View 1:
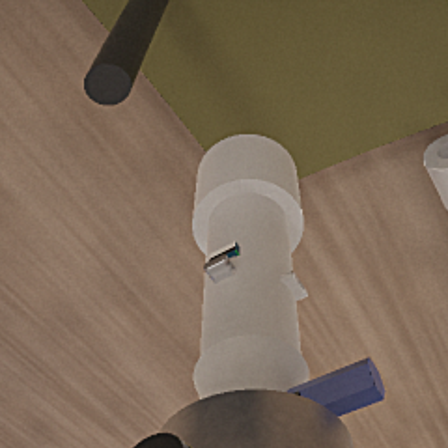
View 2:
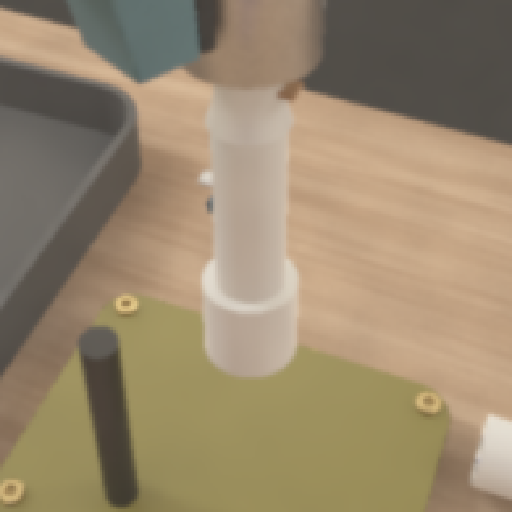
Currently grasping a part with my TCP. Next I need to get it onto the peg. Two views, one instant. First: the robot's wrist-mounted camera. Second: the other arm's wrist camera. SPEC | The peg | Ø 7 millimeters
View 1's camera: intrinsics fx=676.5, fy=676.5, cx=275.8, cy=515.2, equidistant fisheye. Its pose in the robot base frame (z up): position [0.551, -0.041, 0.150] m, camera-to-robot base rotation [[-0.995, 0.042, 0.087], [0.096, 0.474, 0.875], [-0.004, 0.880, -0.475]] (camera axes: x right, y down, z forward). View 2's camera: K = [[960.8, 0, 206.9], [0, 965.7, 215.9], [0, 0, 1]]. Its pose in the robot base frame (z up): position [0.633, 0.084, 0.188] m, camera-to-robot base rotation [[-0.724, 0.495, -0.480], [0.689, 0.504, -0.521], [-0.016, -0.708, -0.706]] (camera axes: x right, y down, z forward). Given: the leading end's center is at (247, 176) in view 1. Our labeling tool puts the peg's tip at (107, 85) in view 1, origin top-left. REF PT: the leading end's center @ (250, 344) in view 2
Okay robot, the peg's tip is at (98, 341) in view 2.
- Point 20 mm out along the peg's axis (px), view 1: (76, 155)
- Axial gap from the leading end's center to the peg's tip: 0.8 mm
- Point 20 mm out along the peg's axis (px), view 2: (85, 261)
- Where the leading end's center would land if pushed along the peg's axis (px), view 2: (250, 347)
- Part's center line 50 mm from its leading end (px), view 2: (249, 85)
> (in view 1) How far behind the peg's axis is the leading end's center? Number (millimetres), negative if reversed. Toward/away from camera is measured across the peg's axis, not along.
10.9
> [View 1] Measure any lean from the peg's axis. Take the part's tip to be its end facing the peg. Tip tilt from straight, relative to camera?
5° away from the camera.
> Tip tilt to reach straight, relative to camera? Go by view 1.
5° toward the camera.
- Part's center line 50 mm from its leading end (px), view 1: (252, 417)
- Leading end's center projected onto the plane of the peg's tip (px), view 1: (247, 173)
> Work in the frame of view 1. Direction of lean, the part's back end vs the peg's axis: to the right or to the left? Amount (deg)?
Right, 1°
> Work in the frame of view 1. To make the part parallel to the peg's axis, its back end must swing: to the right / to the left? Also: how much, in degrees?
Left, 1°
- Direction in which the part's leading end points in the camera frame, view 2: [0.03, 0.77, 0.64]
